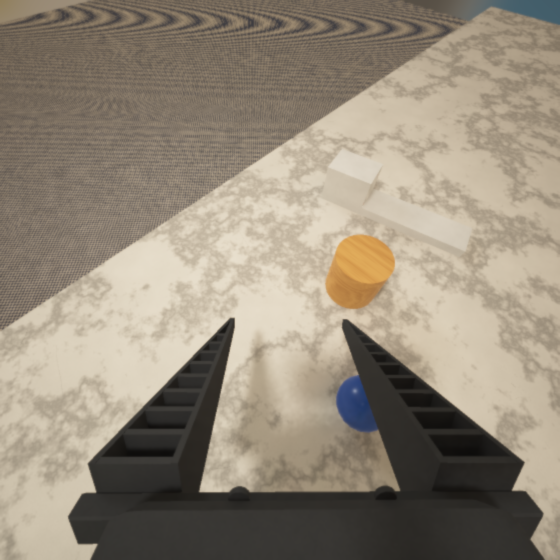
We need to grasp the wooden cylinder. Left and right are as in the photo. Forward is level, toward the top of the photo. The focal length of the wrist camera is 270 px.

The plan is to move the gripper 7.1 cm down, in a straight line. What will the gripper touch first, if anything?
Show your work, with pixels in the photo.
Path of the gripper's tip: [288, 322] to [283, 353]
Height above the table: 6.6 cm to -0.6 cm
After 5.3 cm, a finger hits the ball at [349, 388].
Answer: The ball
